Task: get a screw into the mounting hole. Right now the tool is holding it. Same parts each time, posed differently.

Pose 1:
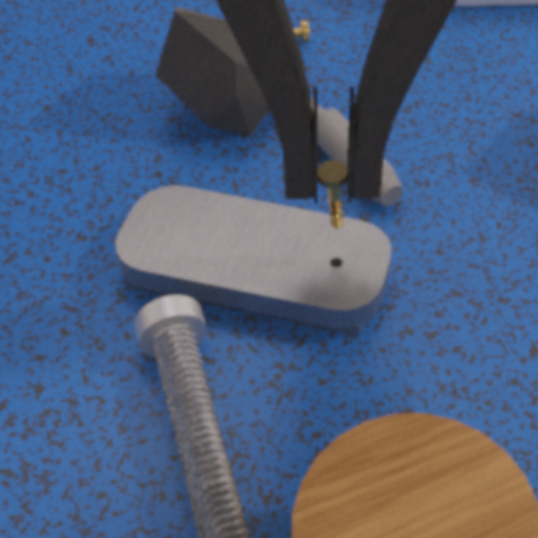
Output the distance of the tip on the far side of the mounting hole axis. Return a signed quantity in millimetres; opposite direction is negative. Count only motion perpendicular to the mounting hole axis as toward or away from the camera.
+2.1
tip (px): (337, 224)

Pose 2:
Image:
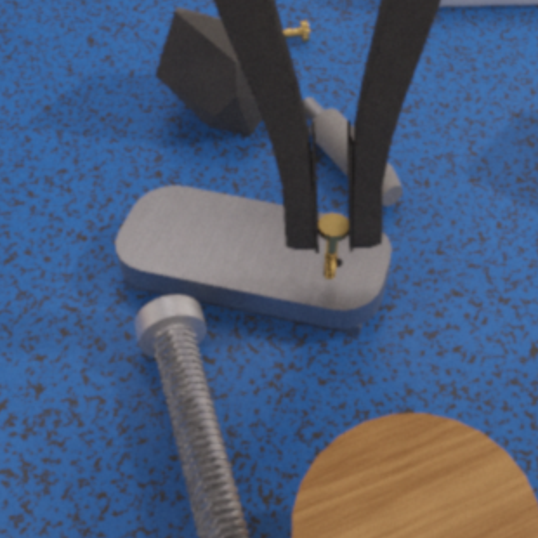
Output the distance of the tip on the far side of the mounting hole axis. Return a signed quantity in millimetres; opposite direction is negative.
-7.1
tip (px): (329, 275)

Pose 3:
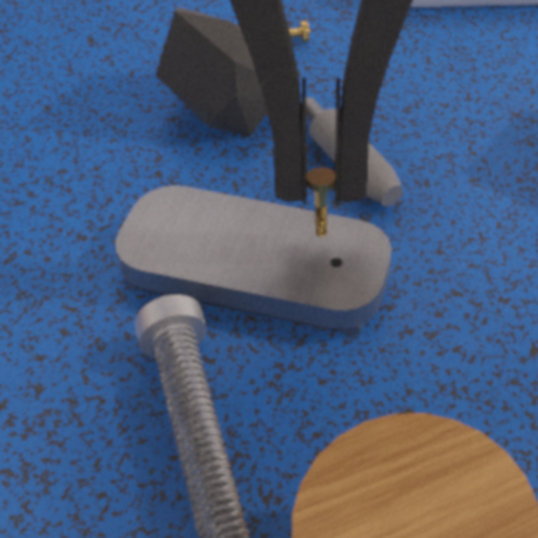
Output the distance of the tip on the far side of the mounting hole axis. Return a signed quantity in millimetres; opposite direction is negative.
+5.5
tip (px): (321, 233)

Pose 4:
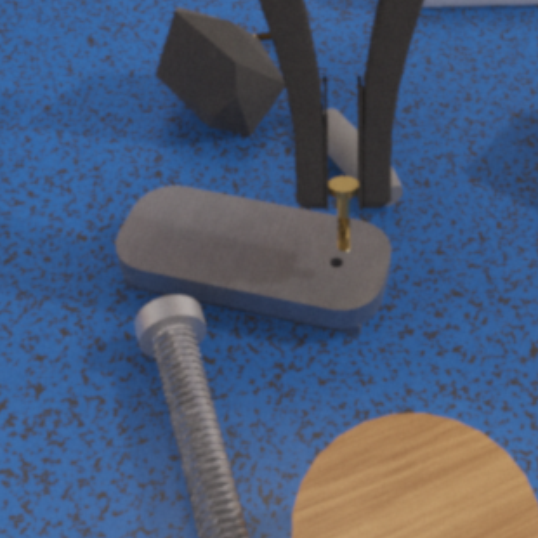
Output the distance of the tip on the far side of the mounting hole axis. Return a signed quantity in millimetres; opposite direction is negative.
-2.3
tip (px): (344, 248)

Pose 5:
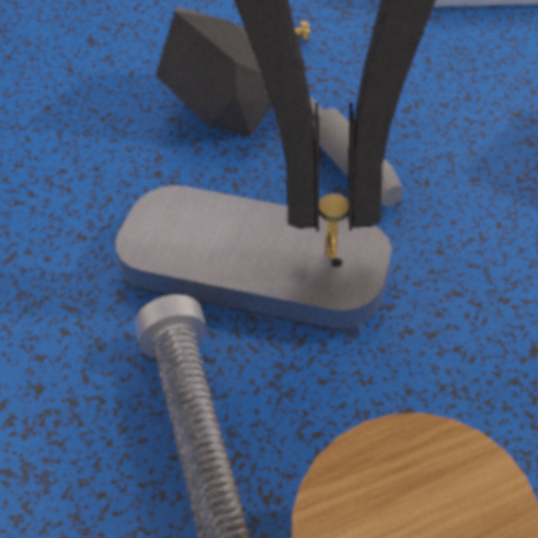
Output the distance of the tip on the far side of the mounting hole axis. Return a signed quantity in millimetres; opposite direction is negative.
+1.6
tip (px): (330, 253)

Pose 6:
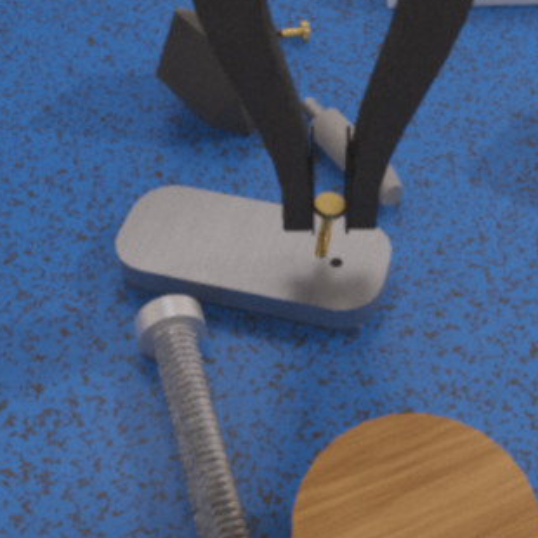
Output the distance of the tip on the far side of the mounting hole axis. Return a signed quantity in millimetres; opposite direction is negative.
+0.2
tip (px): (320, 253)

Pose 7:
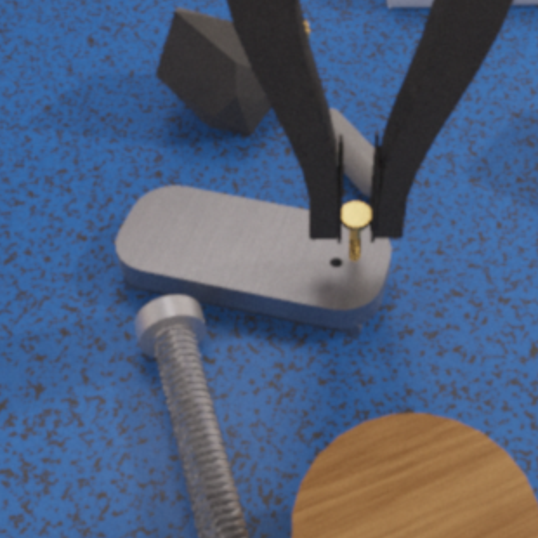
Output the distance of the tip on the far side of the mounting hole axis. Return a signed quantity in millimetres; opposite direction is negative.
+0.6
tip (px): (354, 256)

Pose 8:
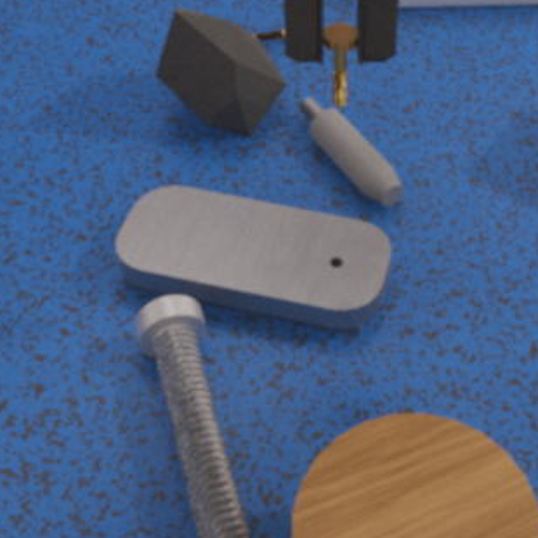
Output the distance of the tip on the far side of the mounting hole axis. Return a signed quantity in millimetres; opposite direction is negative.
0.0
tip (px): (339, 103)
